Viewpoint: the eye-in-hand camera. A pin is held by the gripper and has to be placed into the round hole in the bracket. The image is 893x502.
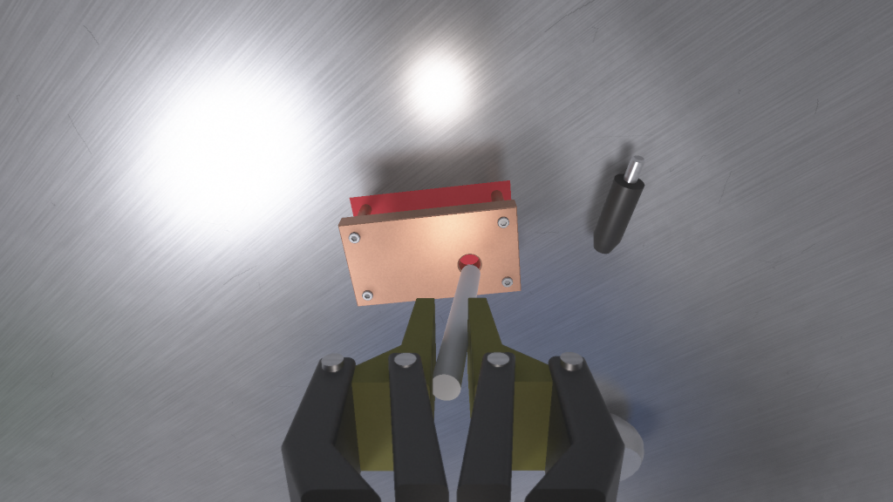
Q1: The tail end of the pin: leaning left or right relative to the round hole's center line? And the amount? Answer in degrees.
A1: left, 7 degrees
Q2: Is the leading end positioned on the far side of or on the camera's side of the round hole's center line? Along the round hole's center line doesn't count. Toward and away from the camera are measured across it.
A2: camera's side
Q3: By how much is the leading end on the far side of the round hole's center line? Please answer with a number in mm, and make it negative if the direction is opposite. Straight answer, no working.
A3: -1.5
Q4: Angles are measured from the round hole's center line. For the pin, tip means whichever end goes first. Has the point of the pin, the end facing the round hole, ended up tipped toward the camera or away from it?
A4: Away from it
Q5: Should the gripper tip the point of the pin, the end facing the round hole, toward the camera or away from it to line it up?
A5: Toward the camera
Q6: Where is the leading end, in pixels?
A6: (470, 274)
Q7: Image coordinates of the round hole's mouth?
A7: (469, 264)
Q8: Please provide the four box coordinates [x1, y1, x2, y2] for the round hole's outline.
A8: [458, 255, 480, 274]
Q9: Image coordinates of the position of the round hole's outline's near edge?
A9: (468, 255)
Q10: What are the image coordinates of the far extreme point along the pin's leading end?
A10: (471, 283)
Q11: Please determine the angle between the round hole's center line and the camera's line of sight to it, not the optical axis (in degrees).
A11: 29 degrees
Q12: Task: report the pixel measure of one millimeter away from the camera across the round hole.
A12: 2.2
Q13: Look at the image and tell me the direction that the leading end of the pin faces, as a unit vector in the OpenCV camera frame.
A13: [0.13, -0.34, 0.93]
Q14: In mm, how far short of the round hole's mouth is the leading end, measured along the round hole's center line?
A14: 9.9 mm
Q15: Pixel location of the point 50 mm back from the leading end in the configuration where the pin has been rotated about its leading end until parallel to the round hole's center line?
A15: (477, 362)
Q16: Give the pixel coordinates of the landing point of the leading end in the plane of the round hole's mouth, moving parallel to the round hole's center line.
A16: (469, 261)
